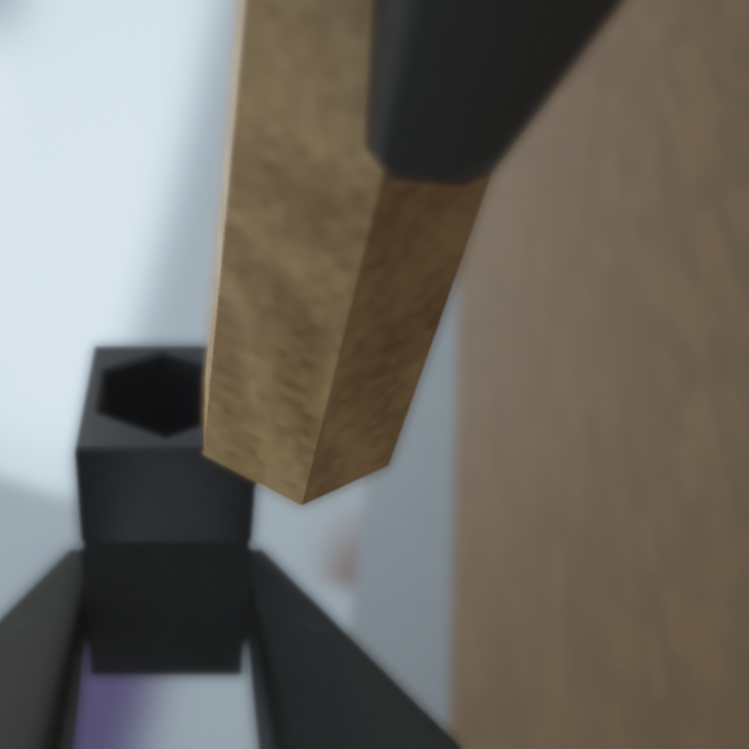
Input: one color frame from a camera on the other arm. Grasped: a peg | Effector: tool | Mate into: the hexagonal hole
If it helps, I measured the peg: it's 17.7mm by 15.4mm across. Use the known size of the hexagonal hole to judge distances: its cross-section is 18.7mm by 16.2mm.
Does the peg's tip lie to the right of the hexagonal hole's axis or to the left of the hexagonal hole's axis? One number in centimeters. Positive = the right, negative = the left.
1.3

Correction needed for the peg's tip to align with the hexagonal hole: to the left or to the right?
Left

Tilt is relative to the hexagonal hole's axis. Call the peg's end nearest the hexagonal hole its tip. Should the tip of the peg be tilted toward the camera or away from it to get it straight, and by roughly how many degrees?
Toward the camera, 12°

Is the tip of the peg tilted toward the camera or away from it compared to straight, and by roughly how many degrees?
Away from the camera, 12°

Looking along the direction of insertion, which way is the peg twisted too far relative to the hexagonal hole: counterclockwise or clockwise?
clockwise

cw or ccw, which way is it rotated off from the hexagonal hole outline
cw

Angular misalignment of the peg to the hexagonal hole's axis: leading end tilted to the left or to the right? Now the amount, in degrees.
3° left

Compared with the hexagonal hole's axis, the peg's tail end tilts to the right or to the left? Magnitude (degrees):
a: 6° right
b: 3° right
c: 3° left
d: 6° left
b

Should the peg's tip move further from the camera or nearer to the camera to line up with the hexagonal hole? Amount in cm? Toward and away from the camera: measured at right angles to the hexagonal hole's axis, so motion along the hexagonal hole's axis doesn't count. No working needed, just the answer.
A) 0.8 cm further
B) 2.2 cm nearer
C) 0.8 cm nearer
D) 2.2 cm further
D

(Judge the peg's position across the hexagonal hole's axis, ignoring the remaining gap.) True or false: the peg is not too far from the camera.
True

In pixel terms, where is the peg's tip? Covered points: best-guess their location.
(289, 429)

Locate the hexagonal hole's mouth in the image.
(166, 389)

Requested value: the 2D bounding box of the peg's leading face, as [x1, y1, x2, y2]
[216, 372, 368, 496]

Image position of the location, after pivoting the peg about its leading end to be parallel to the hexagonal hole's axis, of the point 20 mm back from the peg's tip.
(309, 215)

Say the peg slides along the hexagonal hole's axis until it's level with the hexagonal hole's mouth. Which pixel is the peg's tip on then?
(280, 524)

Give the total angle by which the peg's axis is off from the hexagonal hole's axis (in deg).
12
